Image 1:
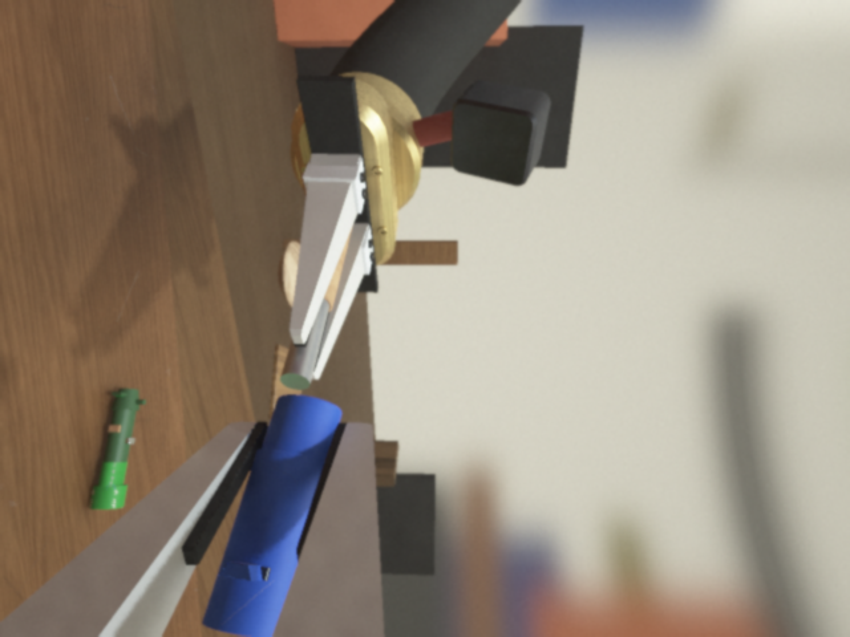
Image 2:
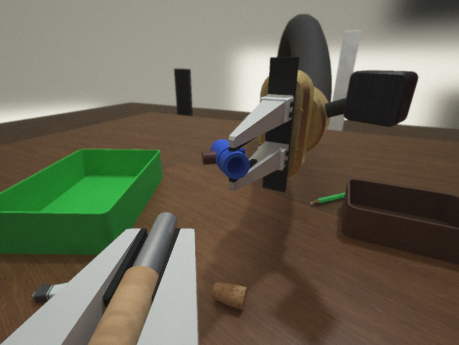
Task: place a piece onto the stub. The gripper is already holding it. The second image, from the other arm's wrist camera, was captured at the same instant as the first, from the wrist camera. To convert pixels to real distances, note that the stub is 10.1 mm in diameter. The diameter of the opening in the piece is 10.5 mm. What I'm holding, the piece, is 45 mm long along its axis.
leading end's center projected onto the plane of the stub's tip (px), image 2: (238, 187)
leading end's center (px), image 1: (310, 405)
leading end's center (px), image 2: (236, 166)
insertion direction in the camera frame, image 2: [0.00, 0.37, -0.93]
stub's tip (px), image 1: (295, 381)
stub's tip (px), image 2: (166, 221)

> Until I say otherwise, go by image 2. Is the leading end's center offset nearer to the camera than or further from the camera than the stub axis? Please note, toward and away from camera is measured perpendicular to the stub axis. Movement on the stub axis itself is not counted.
nearer

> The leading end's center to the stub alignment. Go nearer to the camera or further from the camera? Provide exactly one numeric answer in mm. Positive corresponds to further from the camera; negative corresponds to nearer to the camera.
24.8
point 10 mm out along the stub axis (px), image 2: (171, 210)
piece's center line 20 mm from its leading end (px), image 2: (229, 158)
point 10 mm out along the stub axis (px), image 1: (287, 408)

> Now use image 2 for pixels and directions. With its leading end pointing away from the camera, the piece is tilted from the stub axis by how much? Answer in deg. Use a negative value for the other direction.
-9

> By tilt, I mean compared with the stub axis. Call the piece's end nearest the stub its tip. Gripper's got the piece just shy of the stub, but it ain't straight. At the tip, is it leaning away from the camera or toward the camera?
Toward
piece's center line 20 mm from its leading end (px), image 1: (285, 492)
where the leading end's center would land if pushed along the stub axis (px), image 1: (331, 317)
